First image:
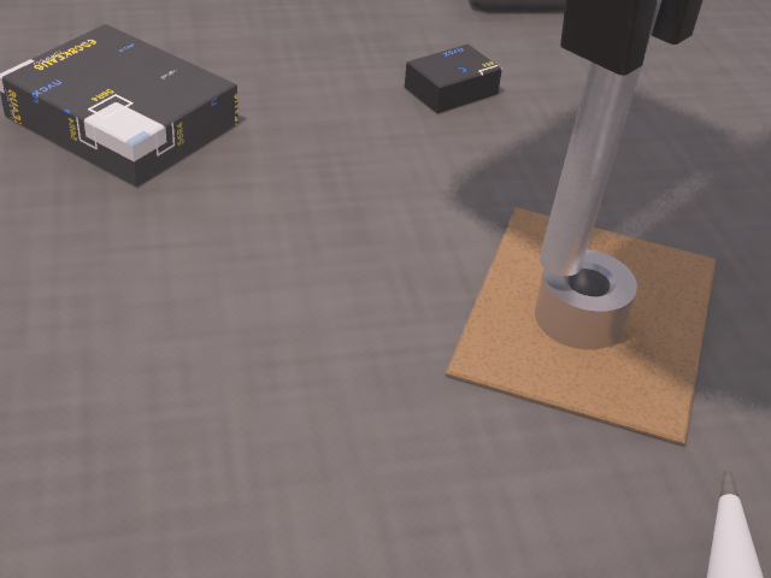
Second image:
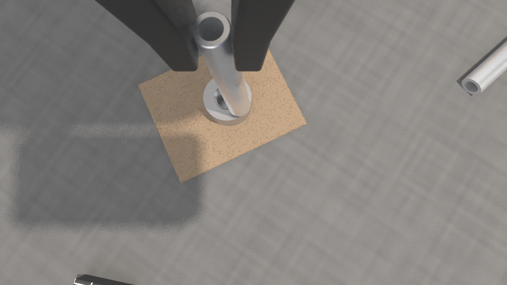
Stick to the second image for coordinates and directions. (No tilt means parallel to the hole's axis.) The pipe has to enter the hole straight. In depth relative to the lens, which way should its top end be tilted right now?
Toward the lens

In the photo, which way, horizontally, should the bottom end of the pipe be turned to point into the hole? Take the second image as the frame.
Left

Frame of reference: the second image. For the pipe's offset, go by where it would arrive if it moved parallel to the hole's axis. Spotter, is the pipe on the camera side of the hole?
Yes

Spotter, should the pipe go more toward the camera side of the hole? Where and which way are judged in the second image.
No

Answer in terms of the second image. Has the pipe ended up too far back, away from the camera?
No

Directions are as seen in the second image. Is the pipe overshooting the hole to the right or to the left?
right

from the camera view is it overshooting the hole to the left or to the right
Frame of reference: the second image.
to the right
